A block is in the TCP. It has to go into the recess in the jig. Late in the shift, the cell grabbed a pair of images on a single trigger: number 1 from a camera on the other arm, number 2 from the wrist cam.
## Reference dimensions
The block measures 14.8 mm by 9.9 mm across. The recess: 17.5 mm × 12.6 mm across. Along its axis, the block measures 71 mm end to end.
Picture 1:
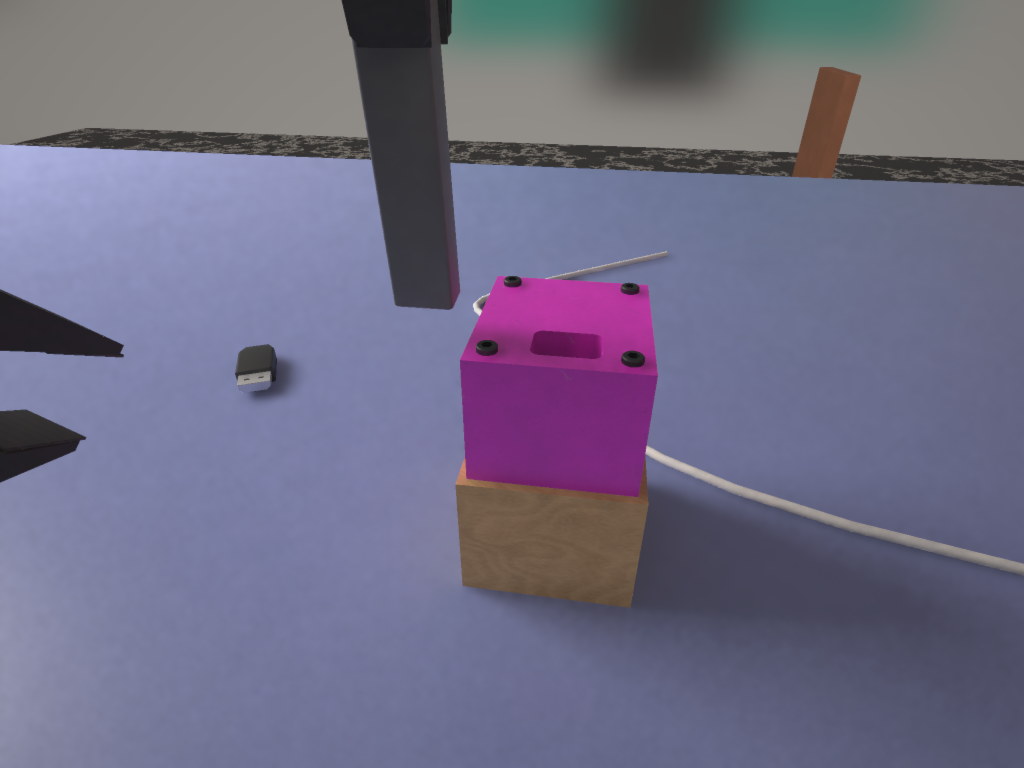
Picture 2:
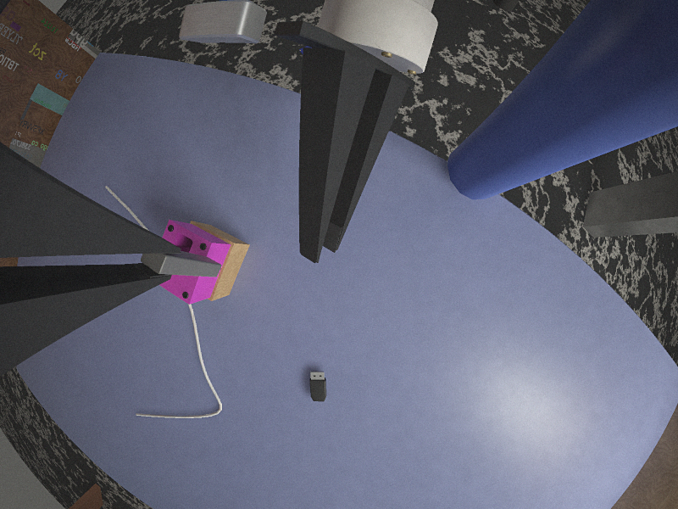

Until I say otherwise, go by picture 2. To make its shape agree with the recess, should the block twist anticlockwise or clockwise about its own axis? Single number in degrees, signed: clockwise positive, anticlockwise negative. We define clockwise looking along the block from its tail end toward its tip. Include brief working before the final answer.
Across its tip, its midline runs from (208, 272) to (213, 261)
Matched to the recess, that would run from (208, 272) to (213, 261)
So it's rolled about 0°
=> 0
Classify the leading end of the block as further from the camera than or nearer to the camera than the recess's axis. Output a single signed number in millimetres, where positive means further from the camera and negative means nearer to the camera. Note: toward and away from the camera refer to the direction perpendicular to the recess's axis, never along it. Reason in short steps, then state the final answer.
Picture 2: tip at (211, 266), recess at (182, 243)
Picture 1: tip at (428, 298), recess at (567, 344)
Let g be the gap along the axis, d the offset away from picture 2's camera, and s the offset downward in picture 2
s ≈ 17.1 mm
In picture 2 it looks -22.0 mm out along the axis: 0.55 g + 0.83 d - 0.06 s = -22.0
In picture 1 it looks 9.5 mm out along the axis: 0.88 g + 0.18 d + 0.44 s = 9.5
Solving: g = 8.6 mm, d = -31.0 mm
=> -31.0
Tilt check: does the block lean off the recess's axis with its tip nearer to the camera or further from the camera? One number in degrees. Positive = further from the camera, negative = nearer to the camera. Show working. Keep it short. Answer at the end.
If it were straight, the block would be seen about 28° from end-on
It's seen about 25° from end-on
Its tail end leans 28 - 25 = 3° nearer to the camera, so its tip points further from the camera
=> 3
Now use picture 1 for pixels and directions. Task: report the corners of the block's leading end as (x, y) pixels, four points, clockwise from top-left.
(406, 288), (459, 291), (451, 310), (395, 306)
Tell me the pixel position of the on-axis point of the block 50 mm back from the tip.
(401, 76)
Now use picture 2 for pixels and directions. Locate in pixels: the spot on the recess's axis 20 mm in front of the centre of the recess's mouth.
(168, 242)
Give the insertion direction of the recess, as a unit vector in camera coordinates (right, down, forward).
[-0.01, -0.01, 1.00]
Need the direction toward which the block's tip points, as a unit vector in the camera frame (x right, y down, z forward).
[-0.05, 0.08, 1.00]
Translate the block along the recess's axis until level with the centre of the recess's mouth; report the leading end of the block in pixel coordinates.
(216, 266)
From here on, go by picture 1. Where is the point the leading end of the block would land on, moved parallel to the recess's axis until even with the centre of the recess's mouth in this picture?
(430, 329)
